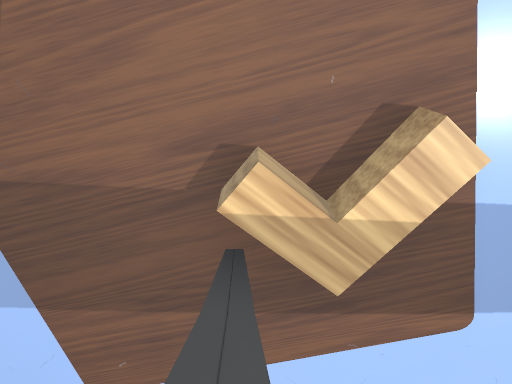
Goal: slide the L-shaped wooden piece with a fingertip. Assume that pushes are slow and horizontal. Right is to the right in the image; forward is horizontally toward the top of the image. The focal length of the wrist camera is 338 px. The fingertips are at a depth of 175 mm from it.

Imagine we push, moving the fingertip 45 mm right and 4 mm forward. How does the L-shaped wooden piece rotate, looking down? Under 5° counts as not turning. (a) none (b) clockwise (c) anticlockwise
c

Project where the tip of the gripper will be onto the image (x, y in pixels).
(323, 248)

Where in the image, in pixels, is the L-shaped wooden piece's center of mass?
(343, 204)

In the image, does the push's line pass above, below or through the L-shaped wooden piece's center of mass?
Below it
